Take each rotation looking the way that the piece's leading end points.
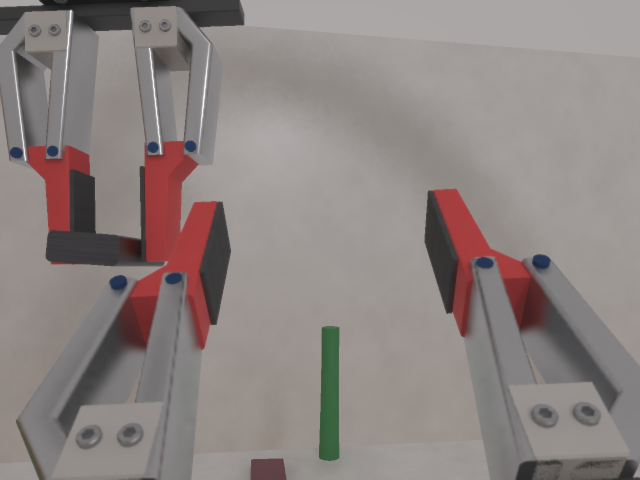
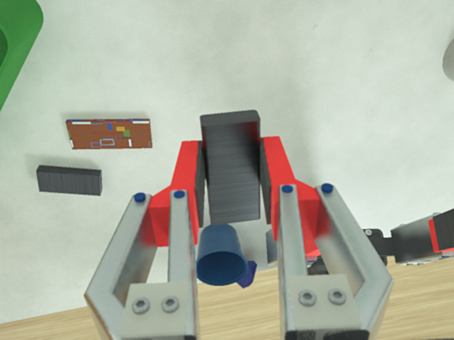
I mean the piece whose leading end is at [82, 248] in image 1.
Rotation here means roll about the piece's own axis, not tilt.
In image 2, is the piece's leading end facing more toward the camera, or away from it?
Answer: Away
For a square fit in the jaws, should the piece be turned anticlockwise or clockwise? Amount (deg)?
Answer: Clockwise, 6°
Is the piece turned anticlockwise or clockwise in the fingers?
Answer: Anticlockwise
